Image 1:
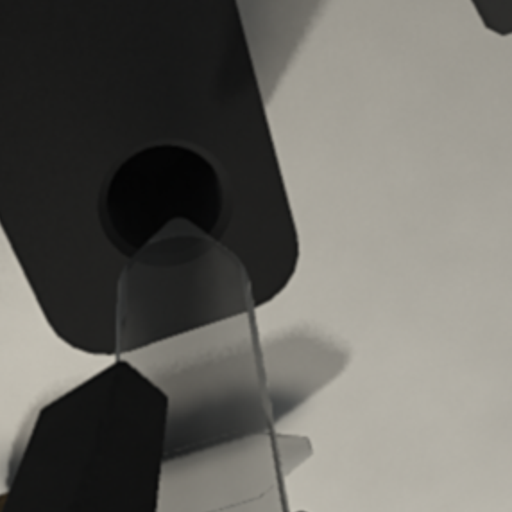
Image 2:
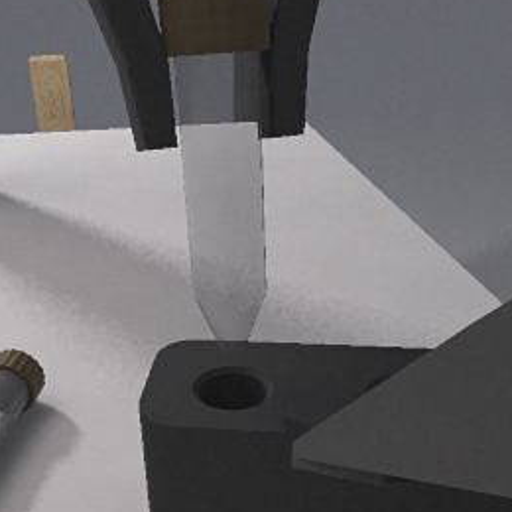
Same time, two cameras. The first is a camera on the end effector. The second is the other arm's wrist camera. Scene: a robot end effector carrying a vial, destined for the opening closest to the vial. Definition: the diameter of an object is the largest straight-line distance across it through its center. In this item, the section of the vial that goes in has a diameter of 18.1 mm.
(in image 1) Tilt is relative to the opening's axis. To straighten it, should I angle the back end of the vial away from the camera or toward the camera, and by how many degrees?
Toward the camera, 4 degrees
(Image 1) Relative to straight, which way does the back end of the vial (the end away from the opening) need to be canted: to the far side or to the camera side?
Camera side
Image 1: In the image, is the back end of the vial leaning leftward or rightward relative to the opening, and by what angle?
Leftward, 6°
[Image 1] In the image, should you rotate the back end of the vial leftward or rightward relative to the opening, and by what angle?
Rightward, 6°
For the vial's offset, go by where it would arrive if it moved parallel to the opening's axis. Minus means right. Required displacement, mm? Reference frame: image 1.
0.8 mm
